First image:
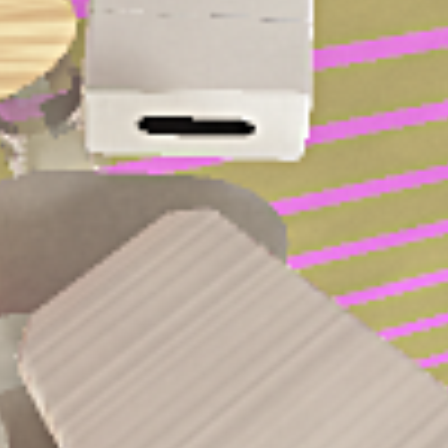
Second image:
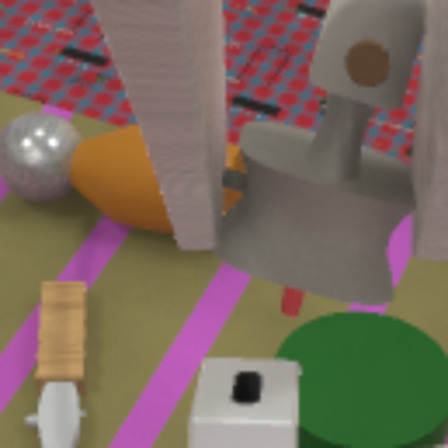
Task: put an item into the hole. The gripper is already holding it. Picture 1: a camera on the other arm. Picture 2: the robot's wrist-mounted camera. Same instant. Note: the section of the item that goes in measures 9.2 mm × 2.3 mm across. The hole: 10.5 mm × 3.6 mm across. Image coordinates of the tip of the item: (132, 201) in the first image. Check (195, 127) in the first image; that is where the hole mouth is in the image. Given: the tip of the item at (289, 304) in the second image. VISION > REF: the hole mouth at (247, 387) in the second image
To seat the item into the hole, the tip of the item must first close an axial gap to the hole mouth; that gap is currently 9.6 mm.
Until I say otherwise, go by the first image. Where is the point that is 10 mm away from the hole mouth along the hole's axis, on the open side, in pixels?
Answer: (191, 231)
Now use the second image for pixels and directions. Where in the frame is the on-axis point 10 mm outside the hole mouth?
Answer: (248, 313)
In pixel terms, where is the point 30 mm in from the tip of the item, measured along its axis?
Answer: (357, 80)
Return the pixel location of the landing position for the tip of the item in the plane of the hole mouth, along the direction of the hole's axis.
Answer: (287, 373)
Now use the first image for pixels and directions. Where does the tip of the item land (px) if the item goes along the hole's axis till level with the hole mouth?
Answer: (138, 98)
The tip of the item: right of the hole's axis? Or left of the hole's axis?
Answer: left
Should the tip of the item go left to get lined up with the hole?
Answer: no
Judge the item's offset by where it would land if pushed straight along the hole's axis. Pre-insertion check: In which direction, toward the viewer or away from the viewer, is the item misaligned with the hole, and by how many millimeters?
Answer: Toward the viewer, 4.8 mm
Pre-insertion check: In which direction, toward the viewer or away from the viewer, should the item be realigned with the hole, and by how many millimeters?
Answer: Away from the viewer, 4.8 mm
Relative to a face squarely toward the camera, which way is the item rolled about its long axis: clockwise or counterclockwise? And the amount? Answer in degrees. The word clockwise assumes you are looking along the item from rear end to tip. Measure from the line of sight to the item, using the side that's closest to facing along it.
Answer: counterclockwise, 3 degrees
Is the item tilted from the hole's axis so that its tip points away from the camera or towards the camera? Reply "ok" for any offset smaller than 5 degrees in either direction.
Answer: away
